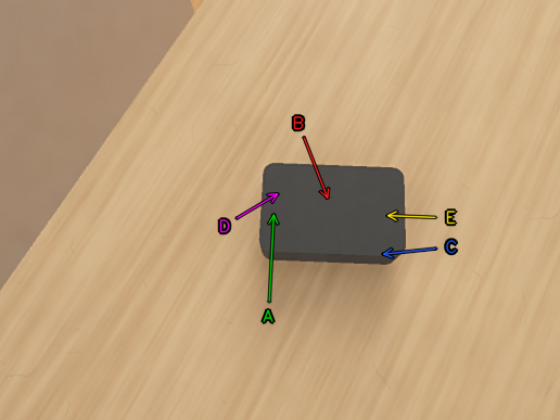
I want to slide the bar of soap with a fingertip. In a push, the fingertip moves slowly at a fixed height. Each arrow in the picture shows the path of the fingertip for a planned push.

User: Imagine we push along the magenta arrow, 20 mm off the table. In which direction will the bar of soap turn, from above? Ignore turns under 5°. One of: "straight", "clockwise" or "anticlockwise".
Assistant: clockwise
